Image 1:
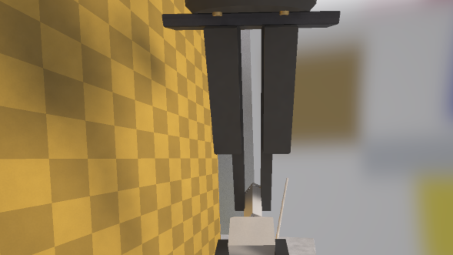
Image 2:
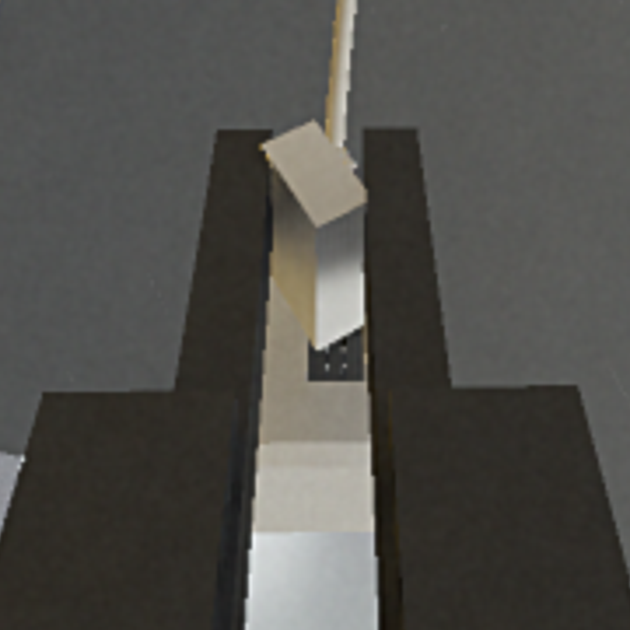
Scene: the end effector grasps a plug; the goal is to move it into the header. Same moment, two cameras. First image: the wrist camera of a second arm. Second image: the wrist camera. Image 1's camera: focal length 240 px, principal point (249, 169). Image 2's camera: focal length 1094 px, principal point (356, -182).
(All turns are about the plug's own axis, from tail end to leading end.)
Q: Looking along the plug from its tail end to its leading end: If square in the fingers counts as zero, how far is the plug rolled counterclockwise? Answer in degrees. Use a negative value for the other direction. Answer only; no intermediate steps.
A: +30
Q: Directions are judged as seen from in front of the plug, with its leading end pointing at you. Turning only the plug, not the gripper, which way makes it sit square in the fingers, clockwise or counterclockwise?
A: counterclockwise
